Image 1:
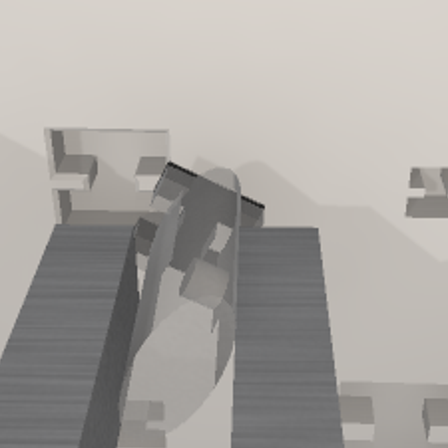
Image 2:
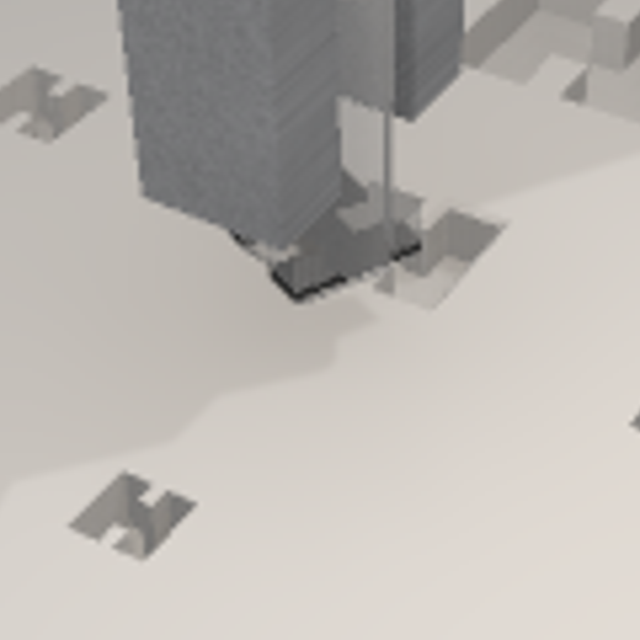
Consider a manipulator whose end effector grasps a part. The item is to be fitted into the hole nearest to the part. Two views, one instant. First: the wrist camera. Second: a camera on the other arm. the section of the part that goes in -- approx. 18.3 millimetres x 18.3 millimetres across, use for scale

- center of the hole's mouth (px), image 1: [111, 185]
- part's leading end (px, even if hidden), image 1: [196, 208]
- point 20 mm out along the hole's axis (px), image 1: [90, 239]
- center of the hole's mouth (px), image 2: [400, 237]
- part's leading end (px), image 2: [321, 273]
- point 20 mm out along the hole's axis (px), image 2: [402, 112]
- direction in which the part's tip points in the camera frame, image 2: [-0.05, 0.70, 0.71]
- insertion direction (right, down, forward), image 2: [-0.06, 0.72, 0.69]
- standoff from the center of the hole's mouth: 4 mm
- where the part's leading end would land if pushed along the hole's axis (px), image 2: [322, 296]
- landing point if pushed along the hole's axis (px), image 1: [198, 198]
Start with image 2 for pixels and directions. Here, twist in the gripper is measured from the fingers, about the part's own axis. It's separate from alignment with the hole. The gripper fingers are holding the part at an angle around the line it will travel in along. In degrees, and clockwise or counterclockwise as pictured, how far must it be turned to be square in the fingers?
27 degrees, counterclockwise
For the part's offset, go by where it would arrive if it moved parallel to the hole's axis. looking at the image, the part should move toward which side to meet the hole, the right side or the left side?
the right side
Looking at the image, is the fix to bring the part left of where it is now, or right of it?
The fix is to bring it right.
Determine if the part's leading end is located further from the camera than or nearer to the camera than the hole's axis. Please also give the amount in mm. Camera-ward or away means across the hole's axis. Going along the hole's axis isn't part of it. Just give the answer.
nearer, 13 mm
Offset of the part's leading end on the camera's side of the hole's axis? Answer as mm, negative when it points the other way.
13
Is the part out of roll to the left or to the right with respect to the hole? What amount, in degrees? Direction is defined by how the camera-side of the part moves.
left, 27°
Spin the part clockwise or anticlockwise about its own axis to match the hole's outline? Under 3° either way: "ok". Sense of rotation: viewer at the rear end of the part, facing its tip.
anticlockwise
